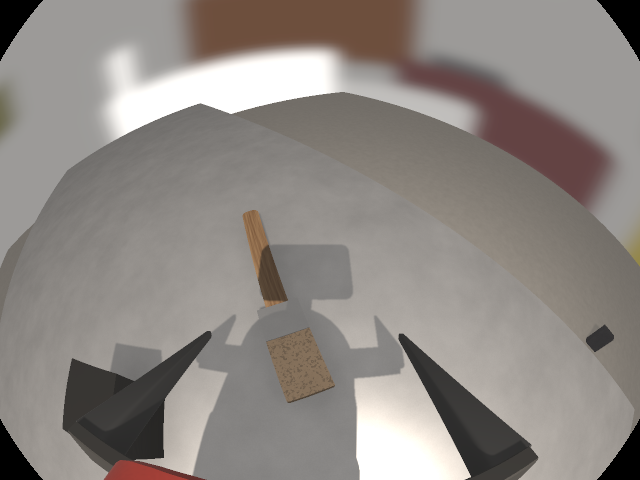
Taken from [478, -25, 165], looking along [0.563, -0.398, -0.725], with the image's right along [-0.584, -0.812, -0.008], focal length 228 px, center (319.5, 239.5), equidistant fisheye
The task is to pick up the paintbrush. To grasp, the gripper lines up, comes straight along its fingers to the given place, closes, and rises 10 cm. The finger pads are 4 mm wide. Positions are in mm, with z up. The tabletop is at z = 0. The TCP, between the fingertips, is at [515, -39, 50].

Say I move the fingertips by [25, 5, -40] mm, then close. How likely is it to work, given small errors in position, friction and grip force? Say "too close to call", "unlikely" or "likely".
too close to call

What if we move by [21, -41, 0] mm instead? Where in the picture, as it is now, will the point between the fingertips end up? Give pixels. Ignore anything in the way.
[338, 275]

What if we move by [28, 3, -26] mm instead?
[278, 322]

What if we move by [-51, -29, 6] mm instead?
[411, 377]

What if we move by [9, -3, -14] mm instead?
[300, 333]
